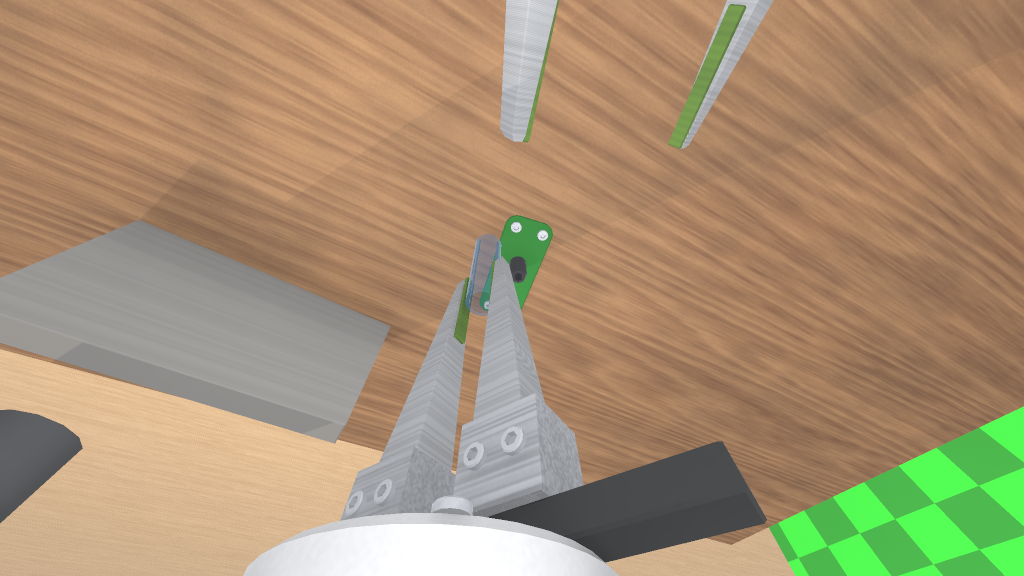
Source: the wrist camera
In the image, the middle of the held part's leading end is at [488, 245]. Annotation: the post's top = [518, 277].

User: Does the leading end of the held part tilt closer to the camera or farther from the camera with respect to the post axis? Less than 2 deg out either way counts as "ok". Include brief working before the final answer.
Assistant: If it were straight, the held part would be seen about 27° from end-on
It's seen about 26° from end-on
Its tail end leans 27 - 26 = 1° closer to the camera, so its leading end points farther from the camera
Answer: ok

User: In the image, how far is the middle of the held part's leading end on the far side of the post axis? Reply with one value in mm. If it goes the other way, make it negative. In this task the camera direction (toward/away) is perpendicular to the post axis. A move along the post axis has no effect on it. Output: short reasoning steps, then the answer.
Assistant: Leading end at [488, 245], post at [518, 277]
Gap along the axis ≈ 1.8 mm
Pushed straight on, it lands at [488, 243]
Its miss has a component of 32.2 px closer to the camera
Scale that way ≈ 1.81 px/mm
Offset = 32.2 / 1.81 = 17.8 mm
Answer: -17.8

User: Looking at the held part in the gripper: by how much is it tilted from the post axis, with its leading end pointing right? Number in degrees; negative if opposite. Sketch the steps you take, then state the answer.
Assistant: Leading end at [488, 245]
30 mm back along its center line: [484, 279]
If it were straight, that would be at [484, 279]
The difference has a component of 0.5 px right
At about 2.55 px/mm, that's 0.5 / 2.55 = 0.2 mm
Its tail end leans asin(0.2 / 30) = 0° that way
Answer: 0

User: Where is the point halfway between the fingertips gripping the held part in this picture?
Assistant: [483, 272]

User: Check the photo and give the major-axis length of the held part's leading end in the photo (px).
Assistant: 26 px

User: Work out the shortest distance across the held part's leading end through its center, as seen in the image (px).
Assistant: 23 px

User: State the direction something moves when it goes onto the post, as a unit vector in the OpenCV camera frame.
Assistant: [0.00, -0.55, 0.83]

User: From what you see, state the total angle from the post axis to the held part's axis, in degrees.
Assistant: 0 deg
